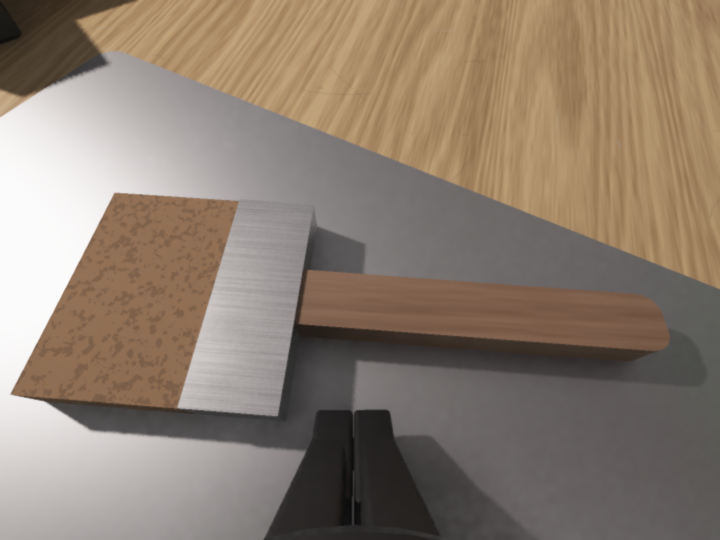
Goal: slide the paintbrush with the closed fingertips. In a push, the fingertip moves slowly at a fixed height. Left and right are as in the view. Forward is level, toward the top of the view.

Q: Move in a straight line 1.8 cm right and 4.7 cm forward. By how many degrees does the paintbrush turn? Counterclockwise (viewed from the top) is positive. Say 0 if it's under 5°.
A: 19
